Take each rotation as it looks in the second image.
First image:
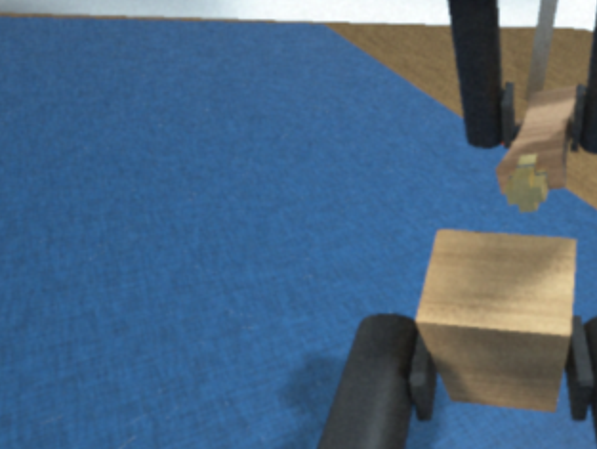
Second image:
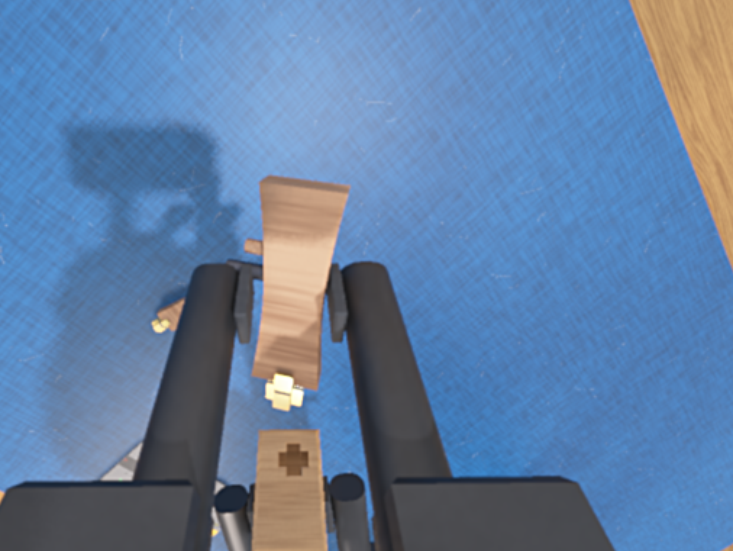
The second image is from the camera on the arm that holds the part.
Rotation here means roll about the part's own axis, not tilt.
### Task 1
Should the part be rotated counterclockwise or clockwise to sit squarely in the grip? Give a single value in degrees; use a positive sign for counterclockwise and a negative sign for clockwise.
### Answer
13
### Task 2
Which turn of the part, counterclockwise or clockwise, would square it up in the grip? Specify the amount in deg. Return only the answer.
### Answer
Counterclockwise, 13°
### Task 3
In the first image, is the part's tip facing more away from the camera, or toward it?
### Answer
Toward
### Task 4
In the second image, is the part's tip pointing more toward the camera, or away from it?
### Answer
Away
